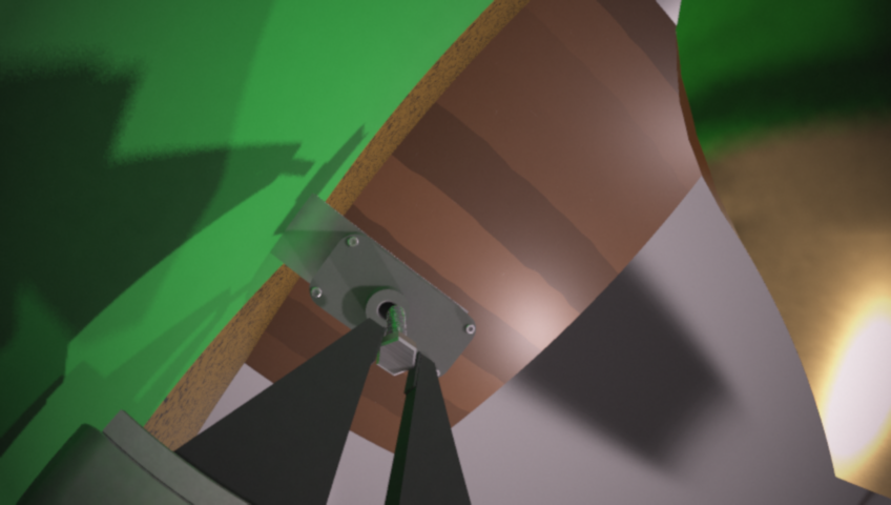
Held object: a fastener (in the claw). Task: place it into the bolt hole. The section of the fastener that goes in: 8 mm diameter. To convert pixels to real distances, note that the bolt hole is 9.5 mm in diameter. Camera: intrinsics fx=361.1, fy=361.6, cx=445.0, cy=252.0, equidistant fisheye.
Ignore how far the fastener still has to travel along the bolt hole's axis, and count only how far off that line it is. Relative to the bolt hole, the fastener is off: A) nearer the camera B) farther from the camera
A
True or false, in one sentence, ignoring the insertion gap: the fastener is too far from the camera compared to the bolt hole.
False, it is not too far from the camera.
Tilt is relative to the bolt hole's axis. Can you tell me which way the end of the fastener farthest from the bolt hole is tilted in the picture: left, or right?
Left
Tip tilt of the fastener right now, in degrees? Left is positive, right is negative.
-6°
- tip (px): (396, 313)
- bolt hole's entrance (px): (387, 311)
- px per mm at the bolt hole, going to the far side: 2.0
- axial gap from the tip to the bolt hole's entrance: 18 mm
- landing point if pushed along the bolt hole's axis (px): (392, 303)
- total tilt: 6°
